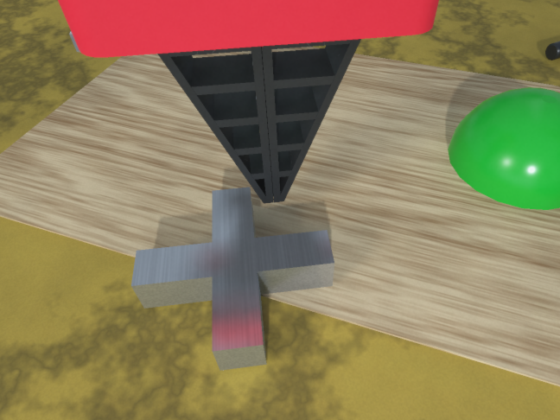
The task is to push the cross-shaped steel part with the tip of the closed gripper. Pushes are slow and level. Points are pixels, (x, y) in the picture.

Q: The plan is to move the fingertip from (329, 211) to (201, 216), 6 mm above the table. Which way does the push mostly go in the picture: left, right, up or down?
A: left

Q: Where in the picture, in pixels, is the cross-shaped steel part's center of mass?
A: (236, 268)

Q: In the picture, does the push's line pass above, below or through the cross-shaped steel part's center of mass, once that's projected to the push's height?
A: Above it

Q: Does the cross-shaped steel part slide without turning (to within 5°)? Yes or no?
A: No
